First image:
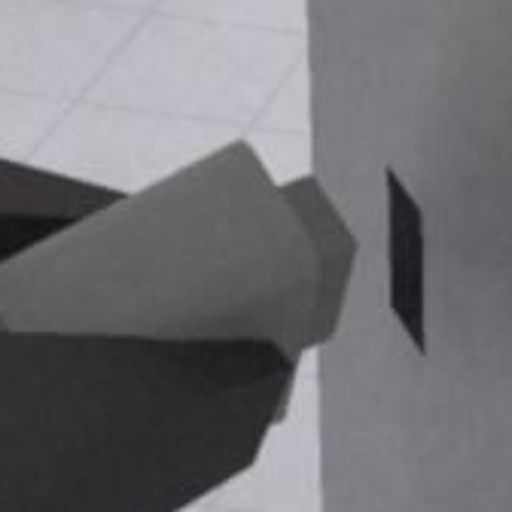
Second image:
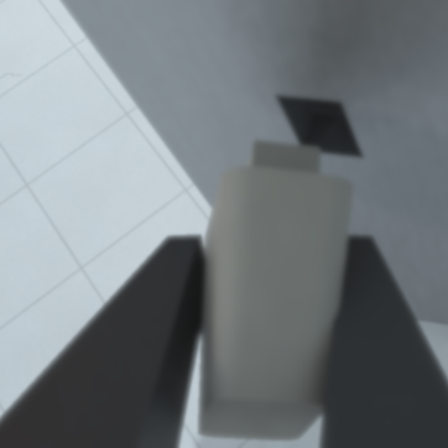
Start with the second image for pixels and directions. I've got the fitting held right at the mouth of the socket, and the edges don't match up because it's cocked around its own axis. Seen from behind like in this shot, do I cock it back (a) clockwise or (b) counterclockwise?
b

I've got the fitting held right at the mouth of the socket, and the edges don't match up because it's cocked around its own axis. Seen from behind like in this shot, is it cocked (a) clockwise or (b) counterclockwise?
a

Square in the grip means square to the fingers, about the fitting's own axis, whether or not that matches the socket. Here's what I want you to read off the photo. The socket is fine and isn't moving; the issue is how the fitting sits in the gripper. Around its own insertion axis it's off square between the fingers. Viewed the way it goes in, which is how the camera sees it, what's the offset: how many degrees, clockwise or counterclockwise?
16 degrees clockwise

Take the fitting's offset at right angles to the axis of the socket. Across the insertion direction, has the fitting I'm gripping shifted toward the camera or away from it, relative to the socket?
It has shifted away from the camera.

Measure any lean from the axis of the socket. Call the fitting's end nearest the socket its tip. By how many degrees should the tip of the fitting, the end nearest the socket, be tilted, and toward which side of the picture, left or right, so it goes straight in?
11° to the right

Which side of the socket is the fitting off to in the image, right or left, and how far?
Left, 3.8 mm
